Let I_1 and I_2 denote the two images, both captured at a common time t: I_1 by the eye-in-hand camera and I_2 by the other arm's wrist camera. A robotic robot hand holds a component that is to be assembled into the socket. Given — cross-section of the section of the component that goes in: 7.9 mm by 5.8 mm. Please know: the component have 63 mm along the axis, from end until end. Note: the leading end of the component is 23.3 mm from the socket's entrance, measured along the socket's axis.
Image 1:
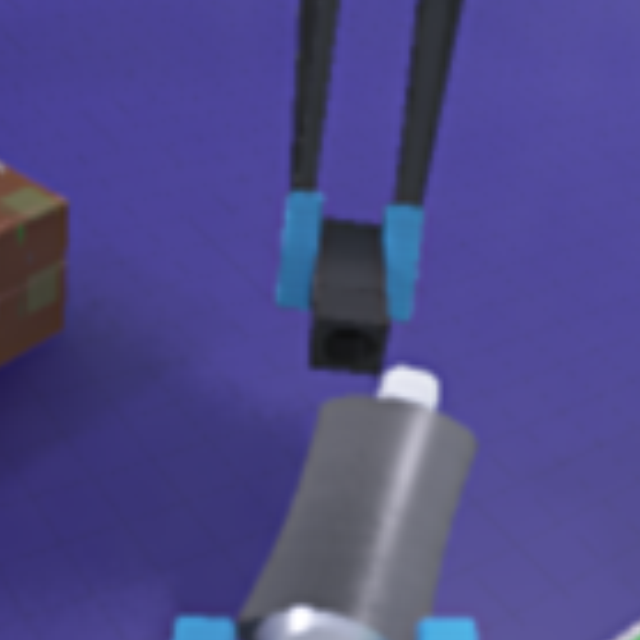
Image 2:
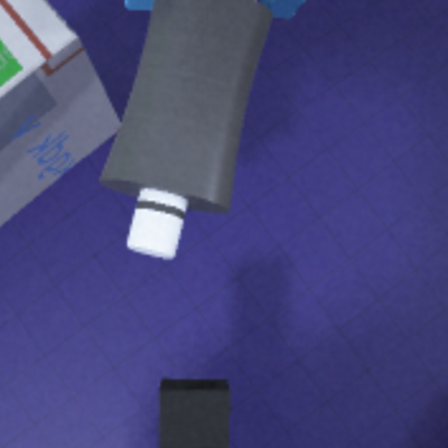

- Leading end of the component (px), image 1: (411, 385)
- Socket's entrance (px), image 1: (349, 347)
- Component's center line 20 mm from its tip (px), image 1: (381, 485)
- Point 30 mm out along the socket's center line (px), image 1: (352, 457)
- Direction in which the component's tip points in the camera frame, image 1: [0.25, -0.56, 0.79]
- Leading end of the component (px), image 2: (150, 252)
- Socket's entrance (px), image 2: (194, 384)
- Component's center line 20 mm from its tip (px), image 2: (179, 137)
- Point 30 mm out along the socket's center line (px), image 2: (195, 213)
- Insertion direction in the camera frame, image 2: [0.00, 1.00, 0.05]
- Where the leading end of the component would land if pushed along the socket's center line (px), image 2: (150, 395)
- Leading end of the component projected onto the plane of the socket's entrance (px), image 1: (402, 305)

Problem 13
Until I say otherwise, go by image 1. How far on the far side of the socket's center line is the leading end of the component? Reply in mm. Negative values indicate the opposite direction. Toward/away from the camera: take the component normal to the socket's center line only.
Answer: -7.1

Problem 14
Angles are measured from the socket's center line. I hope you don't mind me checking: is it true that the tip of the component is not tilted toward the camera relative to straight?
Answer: No

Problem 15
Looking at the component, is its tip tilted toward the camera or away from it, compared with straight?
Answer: toward

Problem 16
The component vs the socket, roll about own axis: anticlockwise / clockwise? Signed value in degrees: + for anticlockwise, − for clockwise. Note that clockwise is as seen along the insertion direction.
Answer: 1

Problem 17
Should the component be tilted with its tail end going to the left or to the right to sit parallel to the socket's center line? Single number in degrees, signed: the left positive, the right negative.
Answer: -15

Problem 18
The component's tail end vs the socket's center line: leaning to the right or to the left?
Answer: Left

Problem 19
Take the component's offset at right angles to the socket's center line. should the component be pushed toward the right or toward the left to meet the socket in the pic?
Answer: toward the left

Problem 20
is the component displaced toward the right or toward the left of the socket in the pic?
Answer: toward the right

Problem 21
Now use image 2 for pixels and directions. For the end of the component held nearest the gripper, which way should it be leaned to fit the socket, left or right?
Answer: left
